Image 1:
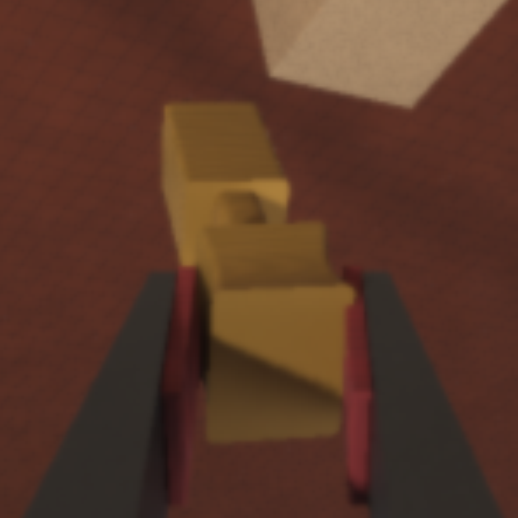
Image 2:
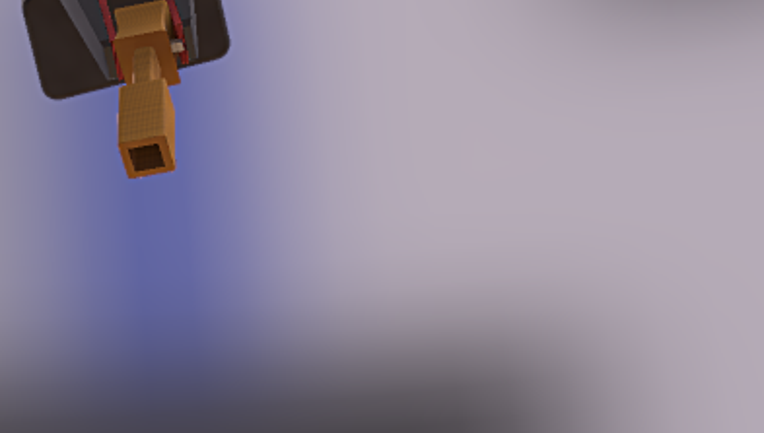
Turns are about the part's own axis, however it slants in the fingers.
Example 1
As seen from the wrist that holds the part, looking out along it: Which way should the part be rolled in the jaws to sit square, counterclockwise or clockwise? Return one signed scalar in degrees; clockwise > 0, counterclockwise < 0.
-4
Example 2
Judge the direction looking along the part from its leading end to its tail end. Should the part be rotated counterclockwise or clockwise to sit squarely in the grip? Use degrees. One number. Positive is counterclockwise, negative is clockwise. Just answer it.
-4
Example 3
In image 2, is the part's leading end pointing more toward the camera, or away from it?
Toward
